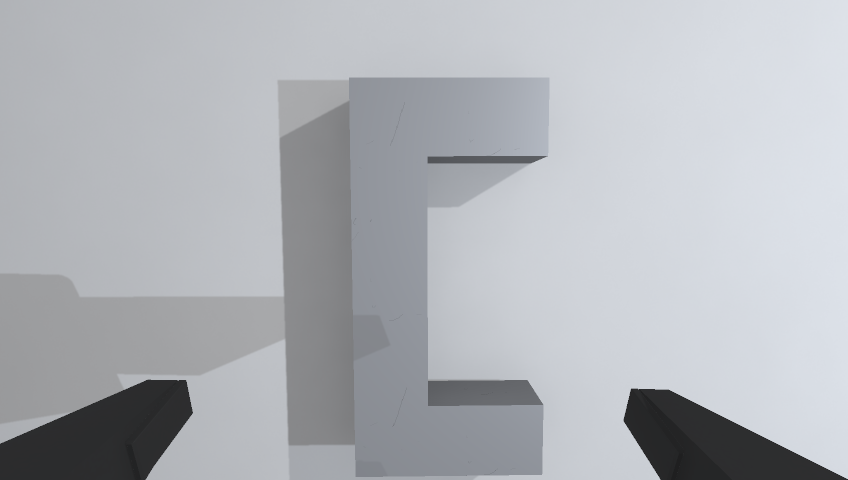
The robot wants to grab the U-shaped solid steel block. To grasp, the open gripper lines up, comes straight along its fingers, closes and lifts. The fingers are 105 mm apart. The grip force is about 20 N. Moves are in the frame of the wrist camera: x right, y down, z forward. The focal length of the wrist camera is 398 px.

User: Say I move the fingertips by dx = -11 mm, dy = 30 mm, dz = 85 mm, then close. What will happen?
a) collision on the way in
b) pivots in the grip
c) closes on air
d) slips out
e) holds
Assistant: a
